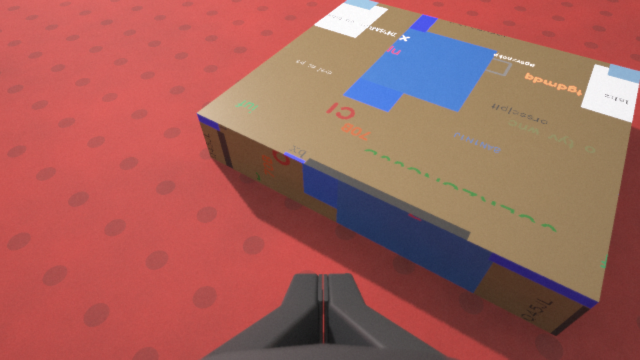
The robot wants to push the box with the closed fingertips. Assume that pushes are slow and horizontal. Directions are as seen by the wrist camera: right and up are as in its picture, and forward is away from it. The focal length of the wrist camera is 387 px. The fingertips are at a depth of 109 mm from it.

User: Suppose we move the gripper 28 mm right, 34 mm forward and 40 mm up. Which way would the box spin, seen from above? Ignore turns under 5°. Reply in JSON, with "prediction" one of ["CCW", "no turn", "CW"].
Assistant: {"prediction": "no turn"}

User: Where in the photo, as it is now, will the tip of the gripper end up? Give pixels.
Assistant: [396, 174]

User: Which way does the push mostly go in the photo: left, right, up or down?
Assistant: up

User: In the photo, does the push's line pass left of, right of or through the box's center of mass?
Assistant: Through it

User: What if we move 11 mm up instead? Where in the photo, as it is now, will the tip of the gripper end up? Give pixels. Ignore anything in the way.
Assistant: [323, 274]
